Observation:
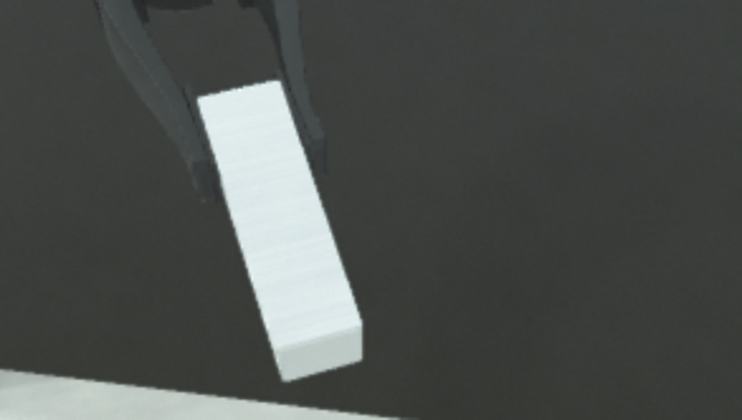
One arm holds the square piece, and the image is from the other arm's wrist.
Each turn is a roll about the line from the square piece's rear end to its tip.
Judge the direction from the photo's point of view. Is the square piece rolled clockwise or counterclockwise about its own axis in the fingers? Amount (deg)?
counterclockwise, 4.6°
